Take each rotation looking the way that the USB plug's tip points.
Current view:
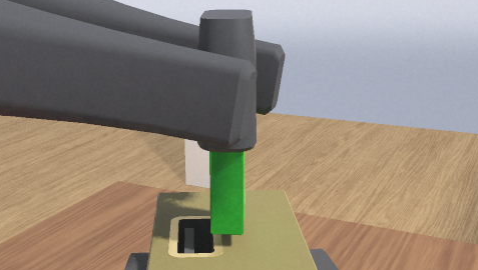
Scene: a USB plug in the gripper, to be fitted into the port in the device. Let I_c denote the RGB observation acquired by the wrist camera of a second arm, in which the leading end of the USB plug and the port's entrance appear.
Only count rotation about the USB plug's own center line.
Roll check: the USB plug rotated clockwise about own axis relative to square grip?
no
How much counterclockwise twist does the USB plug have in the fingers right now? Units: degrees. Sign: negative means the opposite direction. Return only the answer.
12.8
